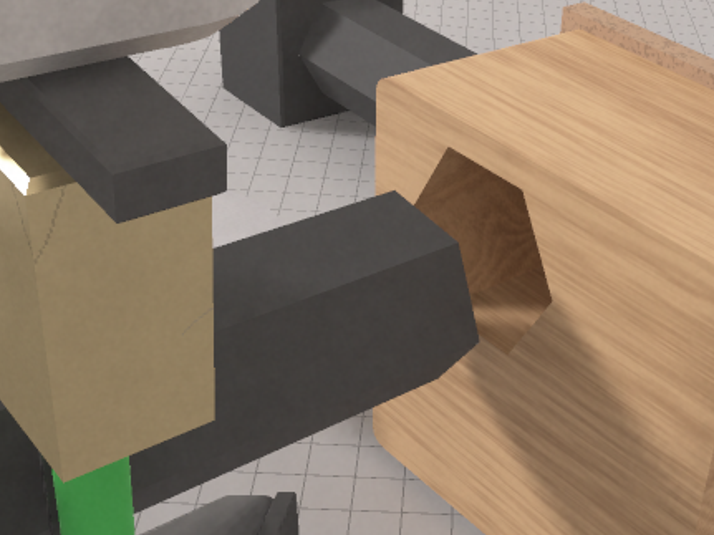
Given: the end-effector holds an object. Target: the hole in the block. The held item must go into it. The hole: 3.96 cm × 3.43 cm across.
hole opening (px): [478, 252]
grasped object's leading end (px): [416, 286]
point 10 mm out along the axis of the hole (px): [435, 268]
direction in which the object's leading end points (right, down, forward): [0.74, -0.35, 0.58]
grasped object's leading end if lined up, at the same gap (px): [429, 271]
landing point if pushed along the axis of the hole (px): [465, 268]
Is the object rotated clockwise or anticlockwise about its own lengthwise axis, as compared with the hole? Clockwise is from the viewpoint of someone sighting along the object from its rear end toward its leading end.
clockwise
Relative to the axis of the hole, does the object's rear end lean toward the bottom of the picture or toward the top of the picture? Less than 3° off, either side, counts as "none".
none
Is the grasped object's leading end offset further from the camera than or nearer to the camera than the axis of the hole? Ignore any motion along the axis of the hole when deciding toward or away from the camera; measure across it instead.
further
